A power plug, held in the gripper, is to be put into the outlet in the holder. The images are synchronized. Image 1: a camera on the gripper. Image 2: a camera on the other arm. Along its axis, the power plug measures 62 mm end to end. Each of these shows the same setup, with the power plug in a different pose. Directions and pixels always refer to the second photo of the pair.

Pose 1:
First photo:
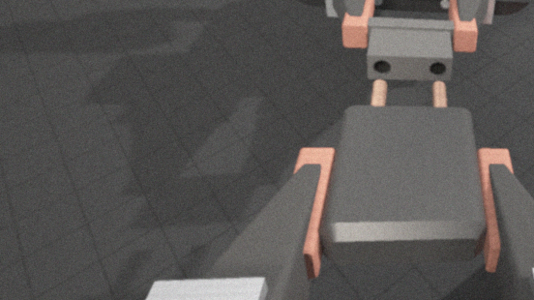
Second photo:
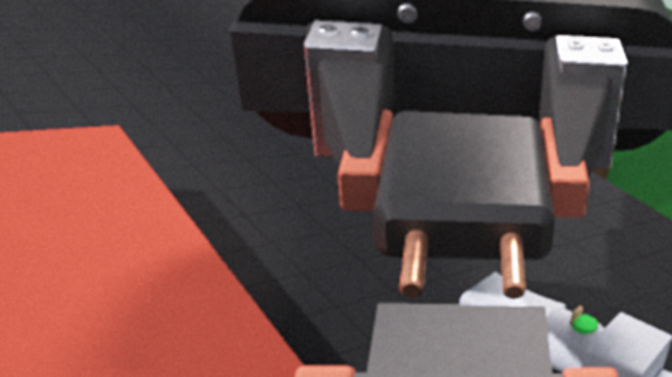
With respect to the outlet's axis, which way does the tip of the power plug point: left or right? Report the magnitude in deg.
0 degrees

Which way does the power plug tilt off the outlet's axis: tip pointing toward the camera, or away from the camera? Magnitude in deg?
0 degrees

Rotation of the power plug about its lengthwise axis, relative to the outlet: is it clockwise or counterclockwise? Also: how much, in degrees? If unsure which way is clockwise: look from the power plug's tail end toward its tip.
0 degrees

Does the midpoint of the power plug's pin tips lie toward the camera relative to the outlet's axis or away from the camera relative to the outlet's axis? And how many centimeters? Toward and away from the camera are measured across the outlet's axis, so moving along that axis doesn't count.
0.0 cm
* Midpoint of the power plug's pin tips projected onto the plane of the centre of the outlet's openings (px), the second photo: [462, 325]

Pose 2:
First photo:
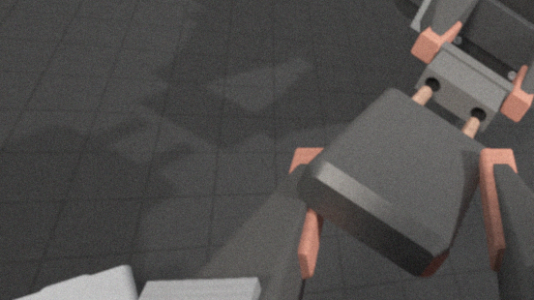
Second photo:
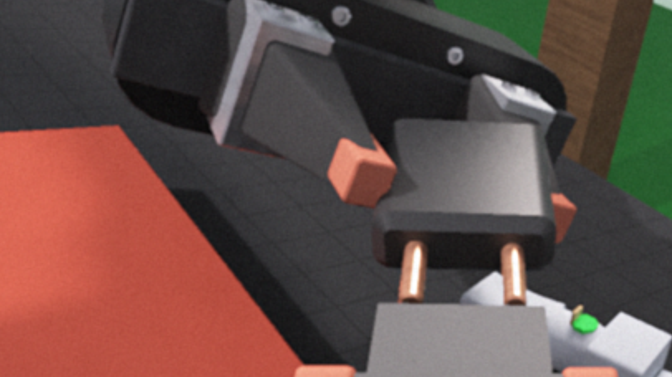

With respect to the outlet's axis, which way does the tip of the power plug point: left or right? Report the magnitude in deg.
0 degrees

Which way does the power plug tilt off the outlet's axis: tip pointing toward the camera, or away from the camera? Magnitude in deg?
0 degrees

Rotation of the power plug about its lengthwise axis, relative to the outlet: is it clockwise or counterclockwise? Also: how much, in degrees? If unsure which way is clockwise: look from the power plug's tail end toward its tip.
0 degrees

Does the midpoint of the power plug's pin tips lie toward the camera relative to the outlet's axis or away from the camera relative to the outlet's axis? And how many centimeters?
0.0 cm
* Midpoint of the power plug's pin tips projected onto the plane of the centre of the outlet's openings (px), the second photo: [462, 325]
